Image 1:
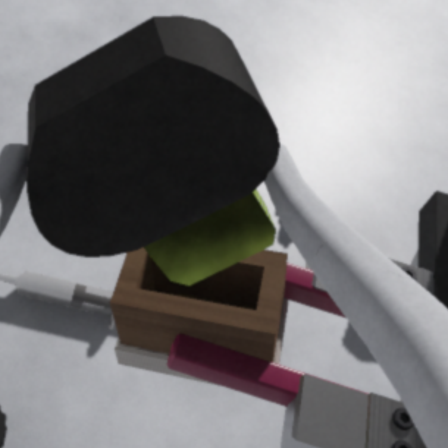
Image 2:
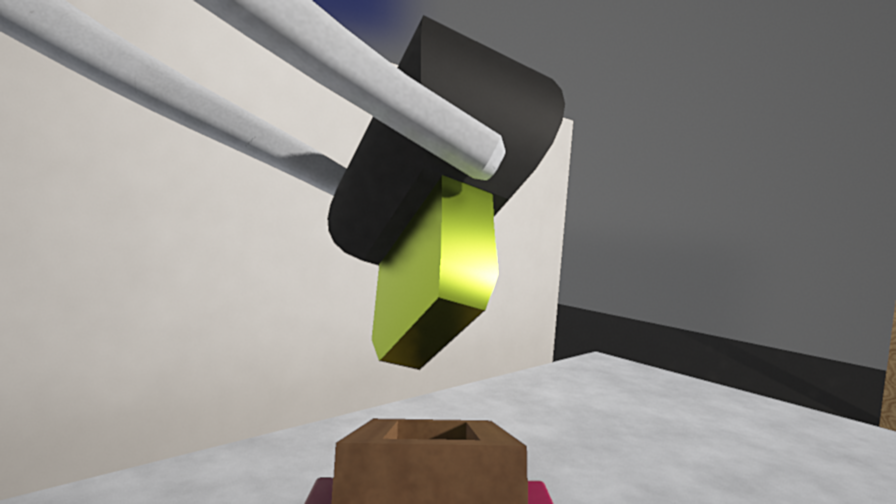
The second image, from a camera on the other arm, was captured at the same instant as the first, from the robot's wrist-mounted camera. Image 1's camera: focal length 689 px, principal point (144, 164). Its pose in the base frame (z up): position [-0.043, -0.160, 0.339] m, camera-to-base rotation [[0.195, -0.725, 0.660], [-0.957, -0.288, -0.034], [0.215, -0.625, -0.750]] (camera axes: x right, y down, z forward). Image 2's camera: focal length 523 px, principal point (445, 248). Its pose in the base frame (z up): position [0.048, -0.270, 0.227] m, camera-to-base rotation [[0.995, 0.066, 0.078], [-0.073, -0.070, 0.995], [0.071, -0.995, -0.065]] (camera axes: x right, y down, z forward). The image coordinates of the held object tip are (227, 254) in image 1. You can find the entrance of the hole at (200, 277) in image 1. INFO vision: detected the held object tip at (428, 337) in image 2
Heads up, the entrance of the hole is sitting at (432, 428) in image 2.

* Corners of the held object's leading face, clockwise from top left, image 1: (183, 262), (264, 223), (273, 245), (189, 285)
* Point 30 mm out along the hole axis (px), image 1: (195, 204)
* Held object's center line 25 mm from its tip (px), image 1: (179, 186)
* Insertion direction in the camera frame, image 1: [0.10, 0.66, 0.74]
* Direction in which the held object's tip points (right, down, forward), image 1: [0.48, 0.66, 0.58]
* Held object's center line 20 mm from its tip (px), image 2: (430, 237)
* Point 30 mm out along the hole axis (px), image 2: (436, 248)
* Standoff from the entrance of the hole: 13.9 mm
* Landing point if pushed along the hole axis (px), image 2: (425, 433)
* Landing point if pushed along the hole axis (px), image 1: (227, 285)

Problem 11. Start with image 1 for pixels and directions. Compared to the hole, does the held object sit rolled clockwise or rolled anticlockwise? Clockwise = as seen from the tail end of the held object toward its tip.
Anticlockwise

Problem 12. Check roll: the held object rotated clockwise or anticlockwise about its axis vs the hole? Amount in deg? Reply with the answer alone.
Anticlockwise, 26°

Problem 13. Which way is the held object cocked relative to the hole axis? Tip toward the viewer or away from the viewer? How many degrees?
Toward, 6°

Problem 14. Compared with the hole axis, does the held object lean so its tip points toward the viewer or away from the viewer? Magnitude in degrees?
Toward, 6°

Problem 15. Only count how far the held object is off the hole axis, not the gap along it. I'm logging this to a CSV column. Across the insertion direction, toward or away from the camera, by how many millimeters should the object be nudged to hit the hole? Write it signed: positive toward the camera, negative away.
-2.6

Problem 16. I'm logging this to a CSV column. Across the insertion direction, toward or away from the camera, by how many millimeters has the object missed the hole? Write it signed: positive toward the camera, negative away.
2.6

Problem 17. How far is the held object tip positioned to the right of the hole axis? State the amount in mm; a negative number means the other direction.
+6.8

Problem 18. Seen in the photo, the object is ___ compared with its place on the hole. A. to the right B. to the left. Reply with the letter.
A

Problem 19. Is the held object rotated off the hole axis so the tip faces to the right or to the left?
Right

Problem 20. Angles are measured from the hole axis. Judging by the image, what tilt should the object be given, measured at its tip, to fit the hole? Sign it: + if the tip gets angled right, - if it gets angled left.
-24°

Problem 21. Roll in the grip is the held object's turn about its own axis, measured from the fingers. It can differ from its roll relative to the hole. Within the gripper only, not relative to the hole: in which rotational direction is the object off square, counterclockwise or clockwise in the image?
Counterclockwise

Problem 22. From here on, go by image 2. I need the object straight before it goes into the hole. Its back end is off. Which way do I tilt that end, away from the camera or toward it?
Toward the camera.

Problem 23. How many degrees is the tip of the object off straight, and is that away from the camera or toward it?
24°, toward the camera
